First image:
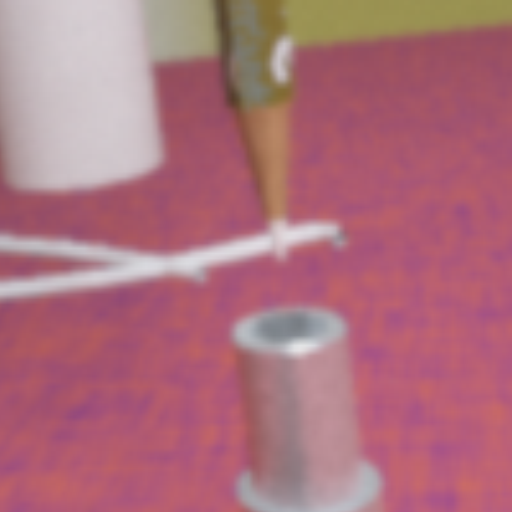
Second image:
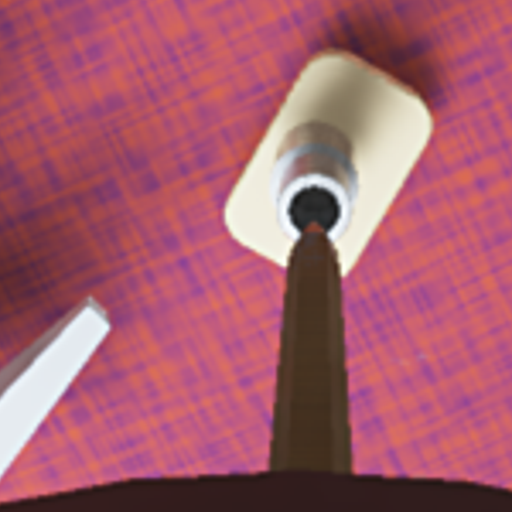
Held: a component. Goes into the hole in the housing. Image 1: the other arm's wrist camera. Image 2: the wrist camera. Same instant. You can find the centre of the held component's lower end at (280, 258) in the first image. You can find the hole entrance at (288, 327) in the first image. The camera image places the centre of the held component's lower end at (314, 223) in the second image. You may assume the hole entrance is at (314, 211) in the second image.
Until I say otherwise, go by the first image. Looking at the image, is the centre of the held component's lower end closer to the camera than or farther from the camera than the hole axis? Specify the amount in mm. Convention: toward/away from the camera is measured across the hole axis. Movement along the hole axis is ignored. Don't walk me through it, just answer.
0 mm

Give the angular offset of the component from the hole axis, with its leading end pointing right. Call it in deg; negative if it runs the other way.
0
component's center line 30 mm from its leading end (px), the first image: (251, 27)
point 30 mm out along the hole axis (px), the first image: (259, 101)
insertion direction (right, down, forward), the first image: [0.15, 0.98, 0.15]
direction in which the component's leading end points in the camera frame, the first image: [0.15, 0.98, 0.15]
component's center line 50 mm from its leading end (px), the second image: (313, 306)
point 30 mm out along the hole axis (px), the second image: (313, 252)
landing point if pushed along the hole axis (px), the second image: (314, 211)
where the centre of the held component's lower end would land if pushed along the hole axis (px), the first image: (289, 327)
